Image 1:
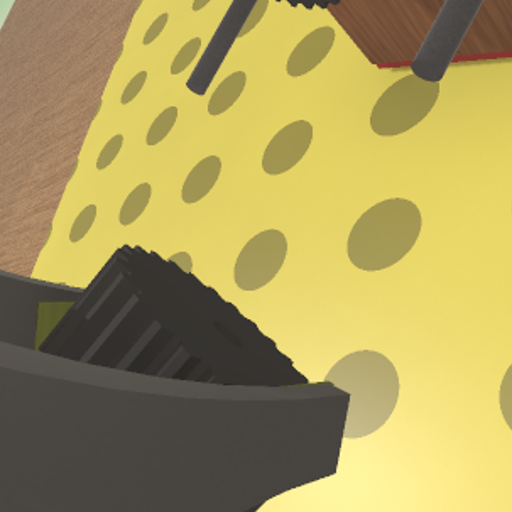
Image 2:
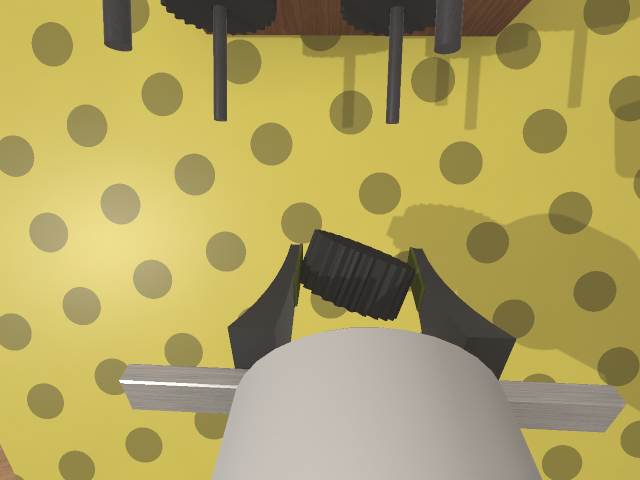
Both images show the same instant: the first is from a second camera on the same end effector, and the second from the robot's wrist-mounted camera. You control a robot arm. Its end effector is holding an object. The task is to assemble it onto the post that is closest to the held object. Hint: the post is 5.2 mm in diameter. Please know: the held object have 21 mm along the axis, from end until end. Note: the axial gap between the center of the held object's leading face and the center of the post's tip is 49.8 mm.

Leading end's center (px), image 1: (228, 334)
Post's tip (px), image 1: (426, 71)
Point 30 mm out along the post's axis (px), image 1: (335, 240)
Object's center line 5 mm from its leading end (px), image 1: (207, 357)
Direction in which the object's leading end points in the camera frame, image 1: [0.64, -0.74, -0.20]
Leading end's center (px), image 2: (365, 248)
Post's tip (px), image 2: (392, 122)
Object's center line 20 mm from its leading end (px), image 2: (346, 294)
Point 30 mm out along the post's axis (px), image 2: (389, 199)
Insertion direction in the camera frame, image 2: [0.02, -0.99, -0.11]
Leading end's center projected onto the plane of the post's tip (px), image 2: (369, 121)
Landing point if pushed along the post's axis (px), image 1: (374, 65)
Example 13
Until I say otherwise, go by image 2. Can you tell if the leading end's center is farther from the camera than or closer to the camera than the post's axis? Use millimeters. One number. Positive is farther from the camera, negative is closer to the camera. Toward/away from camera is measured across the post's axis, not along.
-3.3
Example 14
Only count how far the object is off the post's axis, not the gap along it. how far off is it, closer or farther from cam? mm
closer, 3.3 mm
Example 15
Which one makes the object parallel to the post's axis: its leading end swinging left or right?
Left
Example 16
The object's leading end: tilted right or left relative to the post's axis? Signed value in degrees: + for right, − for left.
19.4
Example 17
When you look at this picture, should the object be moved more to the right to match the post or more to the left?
right
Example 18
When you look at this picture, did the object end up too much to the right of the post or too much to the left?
left
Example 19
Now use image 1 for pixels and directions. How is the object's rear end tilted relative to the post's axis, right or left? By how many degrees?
Left, 13.0°
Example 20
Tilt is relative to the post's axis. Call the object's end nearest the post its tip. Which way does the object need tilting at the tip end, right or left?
Left
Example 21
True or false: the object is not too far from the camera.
False
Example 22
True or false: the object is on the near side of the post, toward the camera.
False
